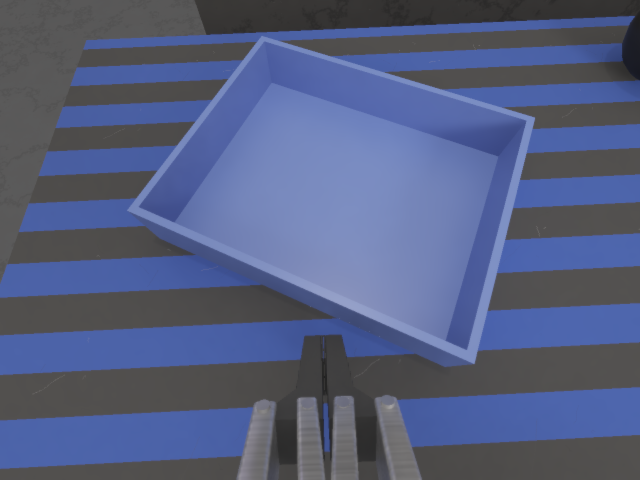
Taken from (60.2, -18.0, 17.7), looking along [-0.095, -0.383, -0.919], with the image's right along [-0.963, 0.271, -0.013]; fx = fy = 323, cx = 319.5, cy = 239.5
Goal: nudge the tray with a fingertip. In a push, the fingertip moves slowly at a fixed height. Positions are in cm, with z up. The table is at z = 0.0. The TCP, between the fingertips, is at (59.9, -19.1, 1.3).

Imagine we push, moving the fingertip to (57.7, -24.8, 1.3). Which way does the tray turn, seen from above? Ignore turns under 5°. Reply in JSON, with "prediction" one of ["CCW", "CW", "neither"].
{"prediction": "neither"}

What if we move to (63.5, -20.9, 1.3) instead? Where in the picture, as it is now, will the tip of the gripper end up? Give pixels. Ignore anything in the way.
(243, 336)
